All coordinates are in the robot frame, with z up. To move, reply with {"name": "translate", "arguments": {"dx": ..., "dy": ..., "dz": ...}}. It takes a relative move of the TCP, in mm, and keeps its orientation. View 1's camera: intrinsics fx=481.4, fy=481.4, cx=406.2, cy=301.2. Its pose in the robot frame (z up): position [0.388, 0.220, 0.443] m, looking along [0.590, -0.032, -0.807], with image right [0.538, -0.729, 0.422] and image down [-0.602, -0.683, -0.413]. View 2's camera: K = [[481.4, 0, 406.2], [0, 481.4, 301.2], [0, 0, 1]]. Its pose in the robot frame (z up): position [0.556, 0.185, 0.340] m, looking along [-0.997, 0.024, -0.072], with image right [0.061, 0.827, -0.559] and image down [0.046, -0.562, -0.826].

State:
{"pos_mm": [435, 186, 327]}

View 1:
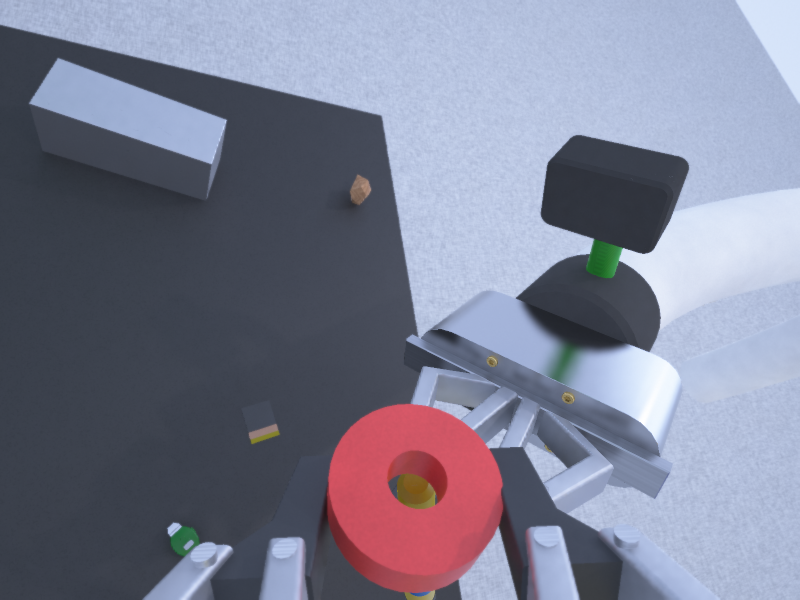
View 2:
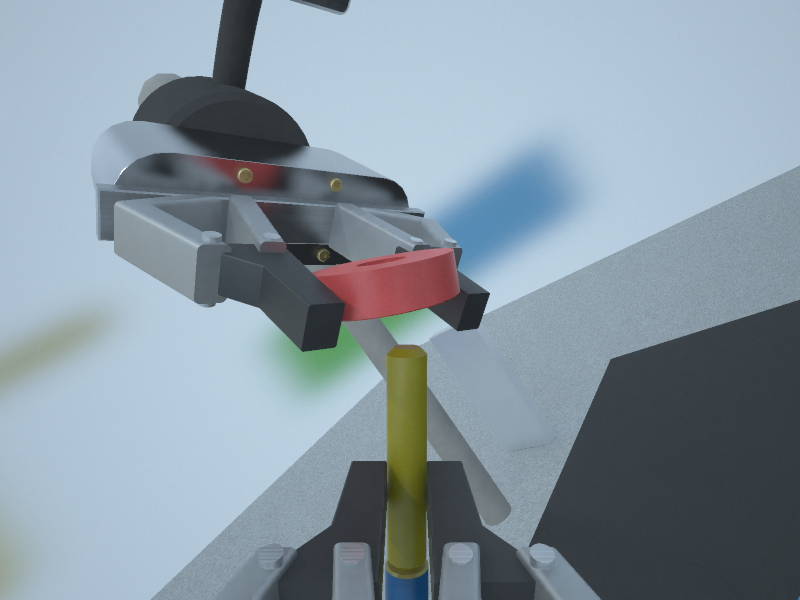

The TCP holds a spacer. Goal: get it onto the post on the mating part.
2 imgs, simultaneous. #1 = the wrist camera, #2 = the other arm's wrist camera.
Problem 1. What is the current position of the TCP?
[435, 186, 327]

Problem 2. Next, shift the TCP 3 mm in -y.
{"name": "translate", "arguments": {"dx": 0, "dy": -3, "dz": 0}}
